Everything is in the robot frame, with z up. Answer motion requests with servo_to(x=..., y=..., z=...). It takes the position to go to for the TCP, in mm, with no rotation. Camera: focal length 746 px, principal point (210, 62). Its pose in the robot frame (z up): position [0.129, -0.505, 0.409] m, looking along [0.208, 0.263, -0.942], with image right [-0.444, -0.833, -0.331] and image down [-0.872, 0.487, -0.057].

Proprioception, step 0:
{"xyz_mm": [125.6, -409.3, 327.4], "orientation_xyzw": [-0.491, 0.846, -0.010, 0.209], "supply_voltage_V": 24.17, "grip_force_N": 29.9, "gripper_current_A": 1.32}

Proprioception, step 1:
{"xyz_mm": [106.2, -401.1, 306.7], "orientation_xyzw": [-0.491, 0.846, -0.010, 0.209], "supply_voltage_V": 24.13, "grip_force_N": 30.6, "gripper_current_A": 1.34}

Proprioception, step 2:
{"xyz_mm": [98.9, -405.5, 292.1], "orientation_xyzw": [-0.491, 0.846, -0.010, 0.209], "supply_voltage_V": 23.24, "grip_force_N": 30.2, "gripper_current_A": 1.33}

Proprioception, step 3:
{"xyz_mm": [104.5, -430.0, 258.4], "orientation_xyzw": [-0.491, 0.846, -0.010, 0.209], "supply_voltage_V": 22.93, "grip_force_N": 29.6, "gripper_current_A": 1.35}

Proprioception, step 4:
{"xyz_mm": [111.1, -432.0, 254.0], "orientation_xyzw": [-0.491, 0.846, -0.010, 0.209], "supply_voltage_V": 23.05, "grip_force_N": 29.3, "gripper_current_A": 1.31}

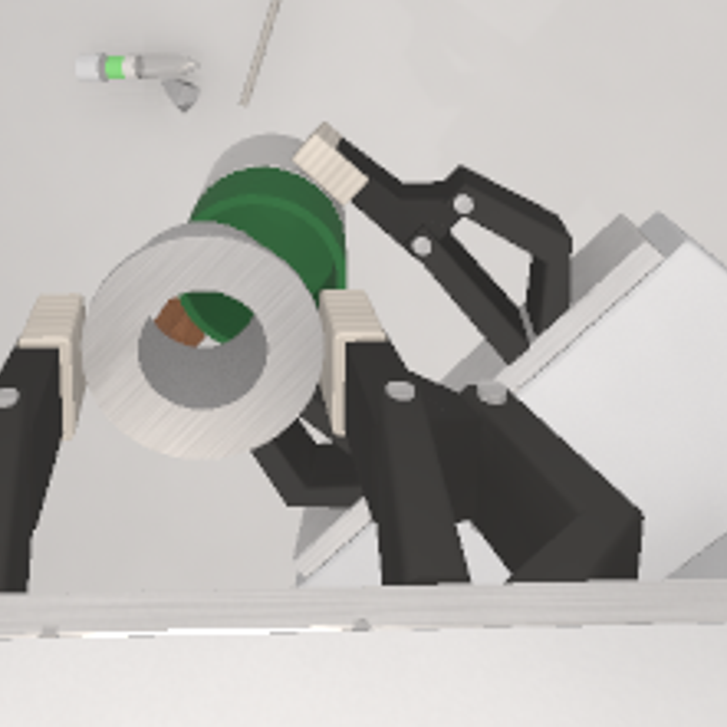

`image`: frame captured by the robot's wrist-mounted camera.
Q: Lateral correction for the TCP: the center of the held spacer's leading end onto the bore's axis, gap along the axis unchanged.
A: servo_to(x=106.3, y=-443.9, z=252.1)
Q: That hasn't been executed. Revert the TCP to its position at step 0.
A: servo_to(x=125.6, y=-409.3, z=327.4)
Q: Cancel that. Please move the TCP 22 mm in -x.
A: servo_to(x=89.1, y=-432.0, z=254.0)
